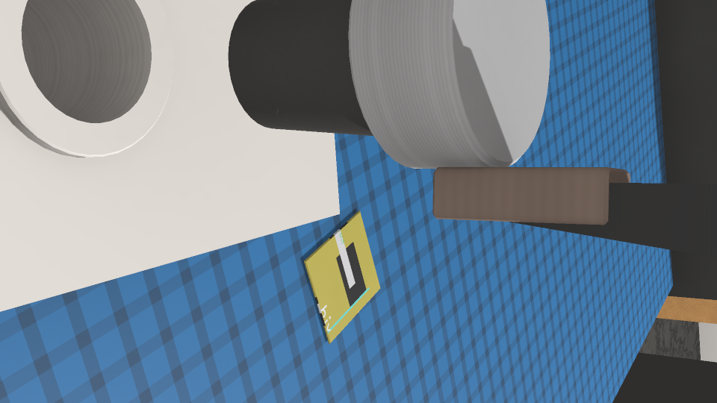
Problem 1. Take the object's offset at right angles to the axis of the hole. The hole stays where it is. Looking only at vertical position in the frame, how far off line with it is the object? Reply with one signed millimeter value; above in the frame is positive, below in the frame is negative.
-6.6 mm
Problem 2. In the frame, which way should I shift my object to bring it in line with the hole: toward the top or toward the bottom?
top
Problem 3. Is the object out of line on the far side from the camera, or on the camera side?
On the far side from the camera, 20.3 mm.
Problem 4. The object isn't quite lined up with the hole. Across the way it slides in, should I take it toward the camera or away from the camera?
toward
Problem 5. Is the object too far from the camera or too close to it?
Too far from the camera, by 20.3 mm.
